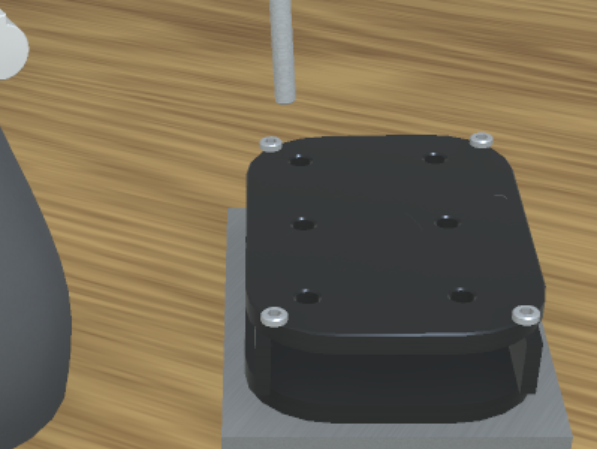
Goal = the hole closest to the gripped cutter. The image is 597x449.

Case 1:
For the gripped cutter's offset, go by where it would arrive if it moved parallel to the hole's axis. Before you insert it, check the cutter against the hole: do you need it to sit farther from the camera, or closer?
Closer
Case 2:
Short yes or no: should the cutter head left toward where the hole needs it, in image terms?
No
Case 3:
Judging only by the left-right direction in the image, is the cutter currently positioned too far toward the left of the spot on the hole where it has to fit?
Yes
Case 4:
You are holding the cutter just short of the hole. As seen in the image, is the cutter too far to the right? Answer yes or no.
No
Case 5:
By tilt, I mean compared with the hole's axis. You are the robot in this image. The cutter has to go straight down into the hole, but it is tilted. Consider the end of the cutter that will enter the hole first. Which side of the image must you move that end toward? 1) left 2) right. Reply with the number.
1
